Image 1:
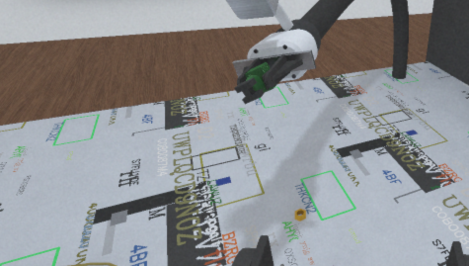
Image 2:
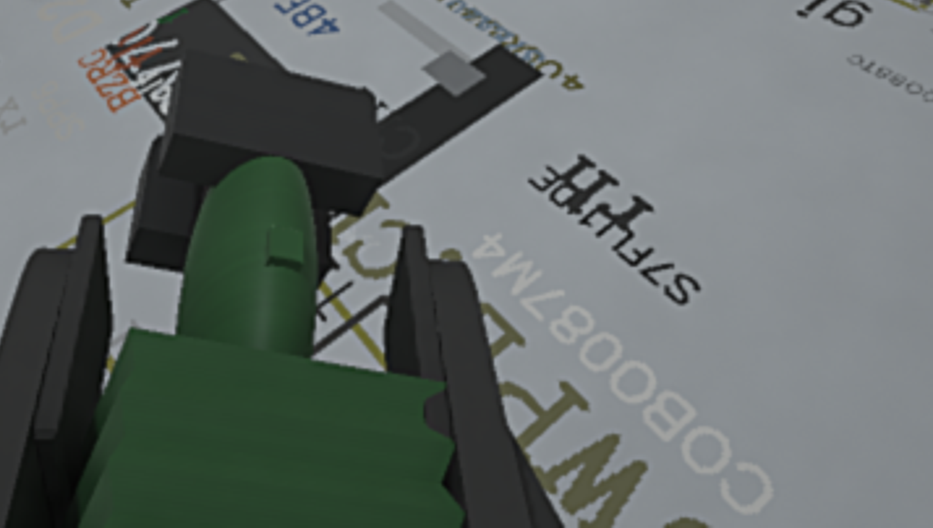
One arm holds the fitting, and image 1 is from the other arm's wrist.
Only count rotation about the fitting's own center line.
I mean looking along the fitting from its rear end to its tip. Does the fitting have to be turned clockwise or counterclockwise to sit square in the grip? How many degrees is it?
counterclockwise, 15°
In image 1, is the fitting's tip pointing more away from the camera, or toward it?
toward
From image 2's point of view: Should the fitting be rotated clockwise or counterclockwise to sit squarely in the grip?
counterclockwise
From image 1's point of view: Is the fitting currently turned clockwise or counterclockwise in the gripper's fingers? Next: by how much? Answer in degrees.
counterclockwise, 15°
